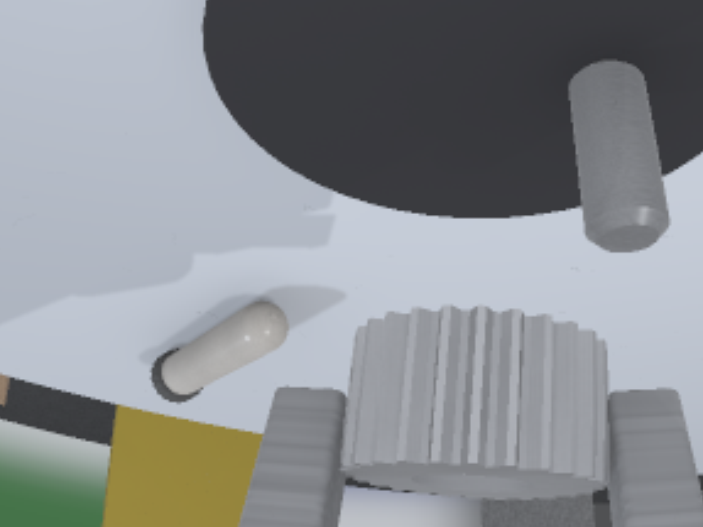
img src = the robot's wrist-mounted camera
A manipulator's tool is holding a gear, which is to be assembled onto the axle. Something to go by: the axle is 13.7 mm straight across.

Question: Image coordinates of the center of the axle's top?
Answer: (629, 239)
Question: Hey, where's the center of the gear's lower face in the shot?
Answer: (480, 349)
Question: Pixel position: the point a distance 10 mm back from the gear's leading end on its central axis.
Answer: (476, 422)
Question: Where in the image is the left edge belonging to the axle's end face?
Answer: (598, 242)
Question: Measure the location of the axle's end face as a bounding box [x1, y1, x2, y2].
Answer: [598, 224, 659, 252]
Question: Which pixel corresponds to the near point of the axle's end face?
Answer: (630, 225)
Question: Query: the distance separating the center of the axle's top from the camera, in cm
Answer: 12.5 cm
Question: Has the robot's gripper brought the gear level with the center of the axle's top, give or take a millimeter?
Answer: no
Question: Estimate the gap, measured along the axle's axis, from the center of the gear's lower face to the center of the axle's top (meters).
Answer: 0.0205 m
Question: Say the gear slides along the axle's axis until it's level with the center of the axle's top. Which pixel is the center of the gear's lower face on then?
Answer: (477, 215)
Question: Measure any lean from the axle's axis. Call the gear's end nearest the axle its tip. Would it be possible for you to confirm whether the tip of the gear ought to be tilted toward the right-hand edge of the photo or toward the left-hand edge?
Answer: It ought to be tilted toward the left-hand edge.
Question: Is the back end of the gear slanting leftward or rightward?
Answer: It slants leftward.
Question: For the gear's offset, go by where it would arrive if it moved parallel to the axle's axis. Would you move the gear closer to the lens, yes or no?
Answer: No
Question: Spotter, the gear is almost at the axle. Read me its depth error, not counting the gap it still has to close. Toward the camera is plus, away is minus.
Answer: +12.2 mm
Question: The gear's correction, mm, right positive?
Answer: 22.5 mm
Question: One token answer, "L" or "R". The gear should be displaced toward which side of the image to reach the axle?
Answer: R
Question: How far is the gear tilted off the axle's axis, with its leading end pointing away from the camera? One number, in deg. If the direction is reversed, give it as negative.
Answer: -1
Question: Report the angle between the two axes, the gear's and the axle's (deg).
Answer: 5°
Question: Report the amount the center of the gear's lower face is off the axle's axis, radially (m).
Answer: 0.0256 m
